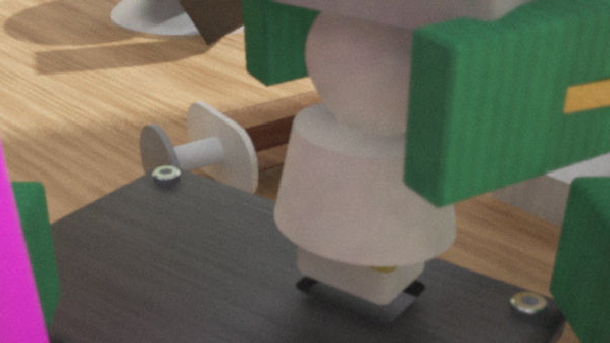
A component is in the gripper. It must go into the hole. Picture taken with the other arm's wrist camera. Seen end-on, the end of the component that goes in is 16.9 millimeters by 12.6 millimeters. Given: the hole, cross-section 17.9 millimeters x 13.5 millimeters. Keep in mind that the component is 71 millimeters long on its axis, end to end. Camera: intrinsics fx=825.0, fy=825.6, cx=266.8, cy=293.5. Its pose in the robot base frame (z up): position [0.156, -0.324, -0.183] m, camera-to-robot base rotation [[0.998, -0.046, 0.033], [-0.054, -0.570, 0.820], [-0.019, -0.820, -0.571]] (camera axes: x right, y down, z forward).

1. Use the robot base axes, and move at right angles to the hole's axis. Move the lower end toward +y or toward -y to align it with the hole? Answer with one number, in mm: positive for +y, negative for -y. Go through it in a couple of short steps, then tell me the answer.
Move to the right ≈ 0.2 mm, along [0.98, -0.18, 0.00]
Move further from the camera ≈ 0.0 mm, along [0.18, 0.98, 0.00]
y: 0.2 × -0.18 + 0.0 × 0.98 = 0.0 mm
So: 0.0
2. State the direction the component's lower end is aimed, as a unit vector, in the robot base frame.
[0.00, 0.01, -1.00]
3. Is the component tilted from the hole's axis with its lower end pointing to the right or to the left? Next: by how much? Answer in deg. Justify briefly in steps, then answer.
Lower end at (360, 271)
30 mm back along its center line: (371, 90)
If it were straight, that would be at (370, 90)
The difference has a component of 1.2 px to the right
At about 7.28 px/mm, that's 1.2 / 7.28 = 0.2 mm
Its tail end leans asin(0.2 / 30) = 0° that way
So: 0°
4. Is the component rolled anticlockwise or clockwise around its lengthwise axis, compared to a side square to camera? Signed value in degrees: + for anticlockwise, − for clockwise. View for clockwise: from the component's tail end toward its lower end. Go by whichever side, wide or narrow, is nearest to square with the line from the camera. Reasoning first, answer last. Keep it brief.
Across its lower end, its midline runs from (318, 255) to (404, 288)
Square to the camera, that would run from (309, 268) to (411, 274)
So it's rolled about 30° clockwise
So: -30
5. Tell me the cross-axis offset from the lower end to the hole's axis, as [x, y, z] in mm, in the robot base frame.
[0.2, 0.0, 0.0]
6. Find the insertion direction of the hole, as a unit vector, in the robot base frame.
[0.00, 0.00, -1.00]
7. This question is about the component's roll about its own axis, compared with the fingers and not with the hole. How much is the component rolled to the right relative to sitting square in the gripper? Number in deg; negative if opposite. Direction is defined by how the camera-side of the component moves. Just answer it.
25
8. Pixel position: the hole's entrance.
(360, 286)
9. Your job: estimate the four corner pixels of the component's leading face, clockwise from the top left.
(297, 271), (338, 240), (423, 271), (384, 307)
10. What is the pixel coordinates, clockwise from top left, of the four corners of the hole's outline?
(290, 287), (337, 250), (430, 285), (386, 326)
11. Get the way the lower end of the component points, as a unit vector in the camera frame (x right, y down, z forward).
[0.01, 0.82, 0.58]
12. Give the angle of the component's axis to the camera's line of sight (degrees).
57°
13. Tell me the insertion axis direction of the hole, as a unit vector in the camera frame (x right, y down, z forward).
[0.02, 0.82, 0.57]
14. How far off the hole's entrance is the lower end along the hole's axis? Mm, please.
2.8 mm
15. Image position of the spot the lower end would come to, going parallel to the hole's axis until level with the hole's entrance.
(359, 286)
